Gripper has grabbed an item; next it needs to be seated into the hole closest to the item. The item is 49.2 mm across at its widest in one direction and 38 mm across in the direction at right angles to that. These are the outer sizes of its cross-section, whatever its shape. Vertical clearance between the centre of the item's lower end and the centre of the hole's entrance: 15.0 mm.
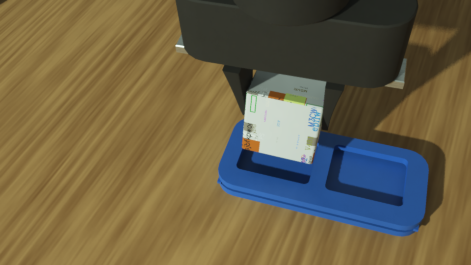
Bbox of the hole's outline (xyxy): [235, 125, 319, 185]
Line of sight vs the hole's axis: 38°
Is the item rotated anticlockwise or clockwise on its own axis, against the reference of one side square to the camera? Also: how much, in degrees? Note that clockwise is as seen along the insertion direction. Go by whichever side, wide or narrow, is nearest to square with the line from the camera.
Clockwise, 6°
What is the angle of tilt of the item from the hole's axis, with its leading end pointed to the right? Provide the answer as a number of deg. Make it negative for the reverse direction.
-4
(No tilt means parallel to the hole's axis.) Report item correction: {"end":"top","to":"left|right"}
{"end":"top","to":"left"}
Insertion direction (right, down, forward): [0.03, 0.65, 0.76]
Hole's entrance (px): (278, 153)
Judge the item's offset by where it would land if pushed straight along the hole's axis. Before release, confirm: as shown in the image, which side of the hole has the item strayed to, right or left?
Right
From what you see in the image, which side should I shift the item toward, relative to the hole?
The left
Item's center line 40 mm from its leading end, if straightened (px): (284, 100)
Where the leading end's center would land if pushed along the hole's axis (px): (281, 152)
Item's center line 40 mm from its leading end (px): (288, 93)
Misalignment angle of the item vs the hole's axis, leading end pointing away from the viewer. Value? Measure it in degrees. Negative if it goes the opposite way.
-10
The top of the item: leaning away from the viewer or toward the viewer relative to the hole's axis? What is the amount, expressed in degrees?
Away, 10°
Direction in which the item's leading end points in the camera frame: [-0.06, 0.76, 0.65]
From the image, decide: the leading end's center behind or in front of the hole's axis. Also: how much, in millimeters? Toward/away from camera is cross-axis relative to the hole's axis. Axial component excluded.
Behind, 1.1 mm
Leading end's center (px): (281, 139)
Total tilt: 10°
